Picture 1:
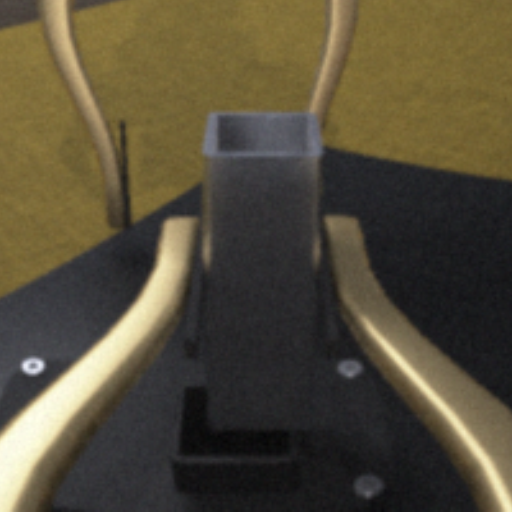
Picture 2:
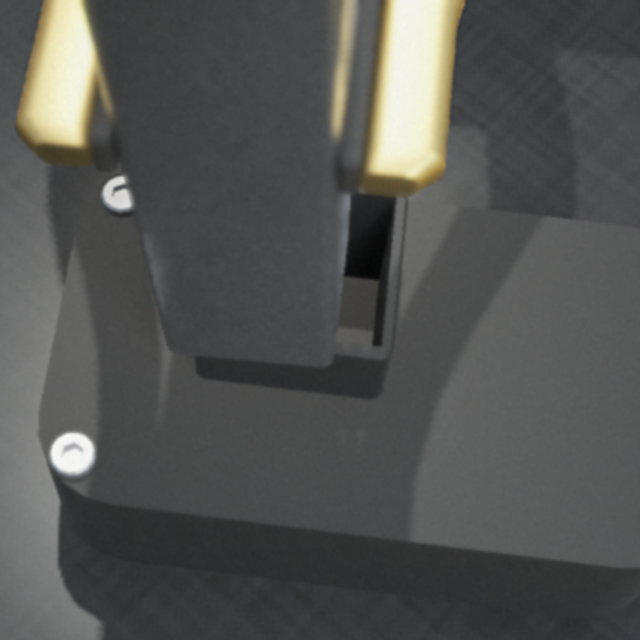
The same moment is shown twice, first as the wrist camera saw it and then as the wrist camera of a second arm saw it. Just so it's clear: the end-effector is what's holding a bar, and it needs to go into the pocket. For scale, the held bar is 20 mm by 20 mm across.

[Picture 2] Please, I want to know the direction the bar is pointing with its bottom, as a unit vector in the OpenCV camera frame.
[0.04, 0.31, 0.95]

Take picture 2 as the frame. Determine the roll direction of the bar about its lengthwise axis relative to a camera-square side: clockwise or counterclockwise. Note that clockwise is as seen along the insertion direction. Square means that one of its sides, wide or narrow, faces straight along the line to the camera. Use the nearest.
clockwise

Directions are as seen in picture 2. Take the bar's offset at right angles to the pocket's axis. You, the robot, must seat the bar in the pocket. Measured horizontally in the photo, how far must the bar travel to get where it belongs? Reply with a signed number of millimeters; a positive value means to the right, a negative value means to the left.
+5.2 mm

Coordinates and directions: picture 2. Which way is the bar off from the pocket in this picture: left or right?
left

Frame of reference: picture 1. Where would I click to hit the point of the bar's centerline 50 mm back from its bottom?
(261, 204)

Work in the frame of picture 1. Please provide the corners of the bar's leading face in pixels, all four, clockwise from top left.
(212, 370), (305, 370), (311, 430), (207, 429)

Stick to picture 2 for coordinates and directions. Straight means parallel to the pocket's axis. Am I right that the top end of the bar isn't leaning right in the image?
Yes

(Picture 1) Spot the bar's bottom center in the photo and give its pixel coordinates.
(259, 399)

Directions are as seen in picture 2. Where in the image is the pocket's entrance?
(303, 259)

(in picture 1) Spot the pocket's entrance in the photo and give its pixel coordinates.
(234, 420)

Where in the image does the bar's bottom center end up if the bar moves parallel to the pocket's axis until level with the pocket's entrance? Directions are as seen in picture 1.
(259, 403)

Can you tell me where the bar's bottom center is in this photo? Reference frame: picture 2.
(258, 285)

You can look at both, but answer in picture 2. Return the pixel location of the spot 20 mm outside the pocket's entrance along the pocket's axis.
(314, 159)

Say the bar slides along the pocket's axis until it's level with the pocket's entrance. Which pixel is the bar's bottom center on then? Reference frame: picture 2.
(258, 290)

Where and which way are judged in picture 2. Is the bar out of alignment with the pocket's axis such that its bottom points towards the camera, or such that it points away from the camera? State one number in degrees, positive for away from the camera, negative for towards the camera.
3

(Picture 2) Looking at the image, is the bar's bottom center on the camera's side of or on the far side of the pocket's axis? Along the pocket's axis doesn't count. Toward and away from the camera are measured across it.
camera's side

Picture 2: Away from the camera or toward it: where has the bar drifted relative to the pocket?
Toward it

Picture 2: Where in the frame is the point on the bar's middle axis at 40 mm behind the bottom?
(239, 69)

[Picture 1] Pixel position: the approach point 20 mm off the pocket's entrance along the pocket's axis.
(227, 353)

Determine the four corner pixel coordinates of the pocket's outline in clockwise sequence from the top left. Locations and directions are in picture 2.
(228, 176), (397, 197), (381, 347), (204, 325)

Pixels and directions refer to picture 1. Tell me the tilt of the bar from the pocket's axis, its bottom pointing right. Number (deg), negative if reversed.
-4

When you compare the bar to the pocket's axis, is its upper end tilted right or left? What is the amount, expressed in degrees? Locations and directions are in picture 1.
right, 4°

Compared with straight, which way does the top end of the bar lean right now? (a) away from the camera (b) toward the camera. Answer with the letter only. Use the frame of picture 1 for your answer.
a

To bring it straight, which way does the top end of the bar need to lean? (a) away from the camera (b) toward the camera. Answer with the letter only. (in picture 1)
b

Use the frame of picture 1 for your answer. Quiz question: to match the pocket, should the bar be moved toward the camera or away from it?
Toward it

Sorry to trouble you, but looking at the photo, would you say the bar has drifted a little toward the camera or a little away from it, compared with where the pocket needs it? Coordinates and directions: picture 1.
away
